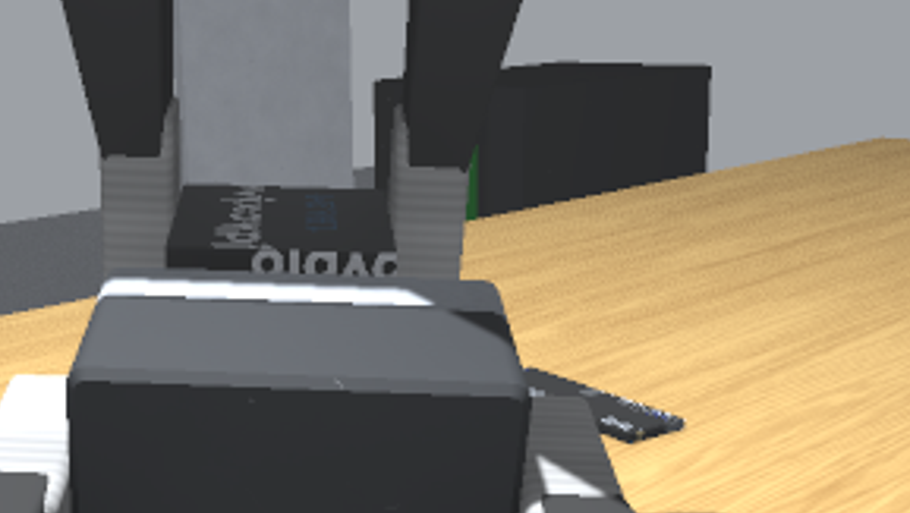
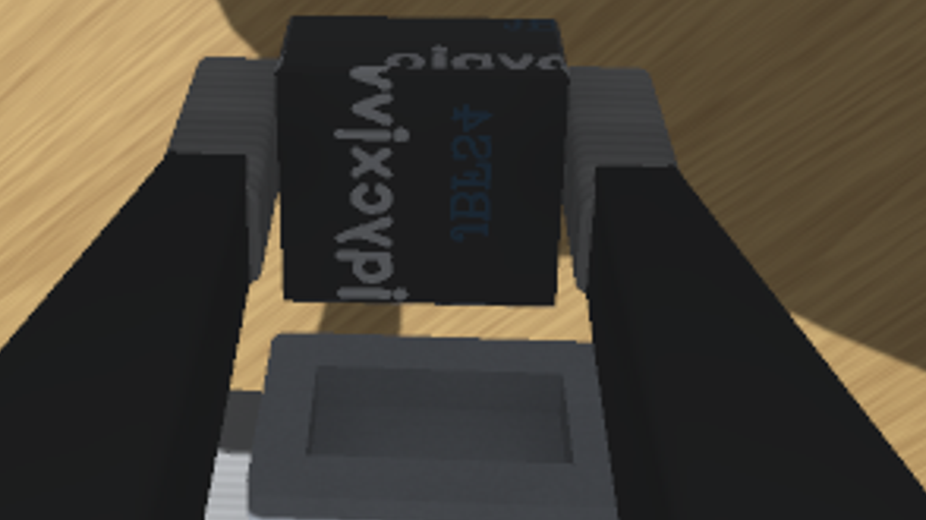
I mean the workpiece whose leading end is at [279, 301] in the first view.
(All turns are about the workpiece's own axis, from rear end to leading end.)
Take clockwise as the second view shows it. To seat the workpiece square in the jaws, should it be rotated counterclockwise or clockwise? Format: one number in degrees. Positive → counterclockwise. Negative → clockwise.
0
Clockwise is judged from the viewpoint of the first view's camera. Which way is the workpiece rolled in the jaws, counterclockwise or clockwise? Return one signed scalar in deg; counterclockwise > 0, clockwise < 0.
0
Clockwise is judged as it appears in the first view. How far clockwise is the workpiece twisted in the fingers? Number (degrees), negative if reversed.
0
